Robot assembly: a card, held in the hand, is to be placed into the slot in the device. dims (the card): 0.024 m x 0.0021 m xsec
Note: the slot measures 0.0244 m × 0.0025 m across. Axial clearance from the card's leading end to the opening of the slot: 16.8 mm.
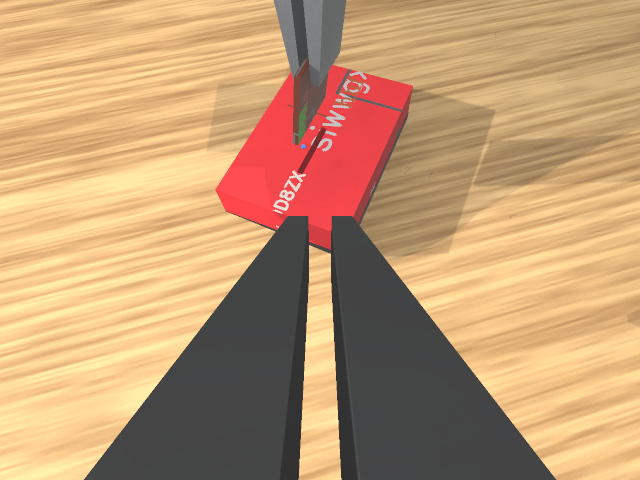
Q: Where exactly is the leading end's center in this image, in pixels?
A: (309, 119)
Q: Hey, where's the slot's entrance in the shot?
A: (312, 149)
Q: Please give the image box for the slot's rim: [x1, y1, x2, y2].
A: [296, 126, 327, 174]
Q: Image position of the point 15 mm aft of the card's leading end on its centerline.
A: (311, 90)
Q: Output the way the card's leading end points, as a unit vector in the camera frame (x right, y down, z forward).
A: [-0.07, 0.37, 0.93]
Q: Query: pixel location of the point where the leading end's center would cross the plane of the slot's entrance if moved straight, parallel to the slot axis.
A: (312, 150)
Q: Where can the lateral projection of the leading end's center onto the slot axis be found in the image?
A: (309, 119)
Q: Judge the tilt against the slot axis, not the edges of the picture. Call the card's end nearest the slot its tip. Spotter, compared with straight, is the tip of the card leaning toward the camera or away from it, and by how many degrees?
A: Away from the camera, 5°
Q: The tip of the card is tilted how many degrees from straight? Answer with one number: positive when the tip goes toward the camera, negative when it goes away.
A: -5°
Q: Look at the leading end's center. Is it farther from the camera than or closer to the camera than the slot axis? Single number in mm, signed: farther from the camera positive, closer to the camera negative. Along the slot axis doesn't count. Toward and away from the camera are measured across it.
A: -0.1
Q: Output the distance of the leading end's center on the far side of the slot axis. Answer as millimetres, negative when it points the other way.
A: -0.1
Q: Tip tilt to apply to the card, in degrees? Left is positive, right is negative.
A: -7°
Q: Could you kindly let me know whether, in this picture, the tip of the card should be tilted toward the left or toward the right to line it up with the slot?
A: The tip should be tilted toward the right.
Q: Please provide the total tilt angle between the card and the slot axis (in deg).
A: 9°
